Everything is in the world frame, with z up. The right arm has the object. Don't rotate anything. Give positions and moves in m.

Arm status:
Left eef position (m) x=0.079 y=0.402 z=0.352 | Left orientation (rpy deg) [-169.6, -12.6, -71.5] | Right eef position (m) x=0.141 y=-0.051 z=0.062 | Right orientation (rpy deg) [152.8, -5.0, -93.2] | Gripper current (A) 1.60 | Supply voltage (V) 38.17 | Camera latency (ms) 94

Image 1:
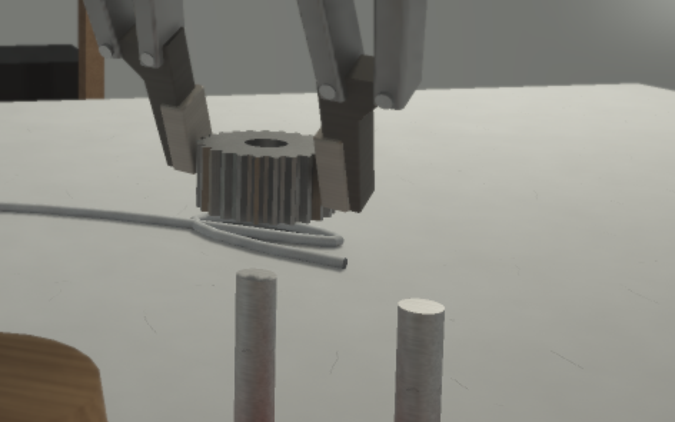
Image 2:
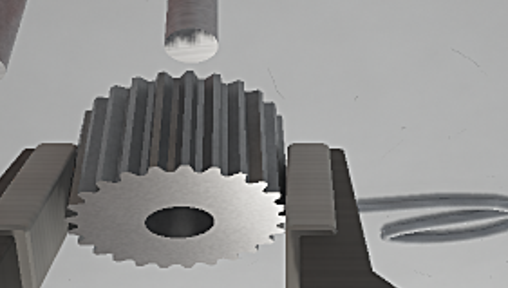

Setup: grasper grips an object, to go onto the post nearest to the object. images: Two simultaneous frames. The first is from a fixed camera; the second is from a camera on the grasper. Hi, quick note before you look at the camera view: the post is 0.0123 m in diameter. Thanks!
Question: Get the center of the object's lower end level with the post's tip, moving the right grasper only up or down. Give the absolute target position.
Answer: x=0.141 y=-0.051 z=0.041
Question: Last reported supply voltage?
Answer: 38.17 V
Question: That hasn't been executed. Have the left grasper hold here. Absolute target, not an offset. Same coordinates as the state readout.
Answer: x=0.079 y=0.402 z=0.352
